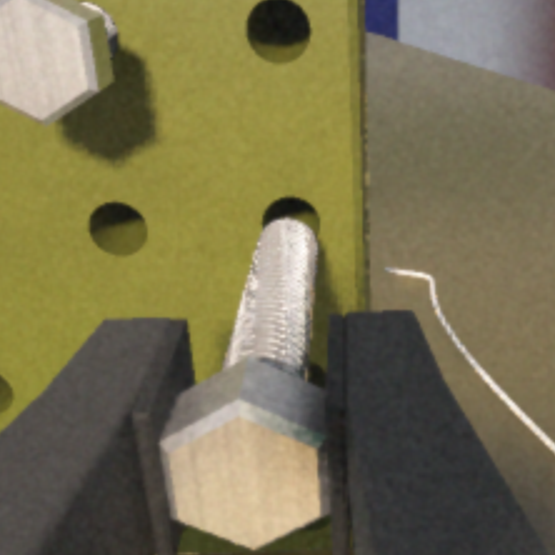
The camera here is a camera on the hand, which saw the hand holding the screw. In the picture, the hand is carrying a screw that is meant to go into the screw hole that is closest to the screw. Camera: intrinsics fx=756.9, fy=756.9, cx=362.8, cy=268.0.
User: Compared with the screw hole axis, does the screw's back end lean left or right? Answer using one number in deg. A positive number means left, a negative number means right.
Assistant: 0
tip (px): [287, 245]
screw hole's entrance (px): [291, 224]
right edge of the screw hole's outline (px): [319, 228]
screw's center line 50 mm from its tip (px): [263, 385]
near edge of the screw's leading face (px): [292, 218]
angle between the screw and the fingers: 0 deg
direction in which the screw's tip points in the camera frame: [-0.02, -0.41, 0.91]
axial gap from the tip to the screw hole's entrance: 11.5 mm
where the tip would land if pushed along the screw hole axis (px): [291, 224]
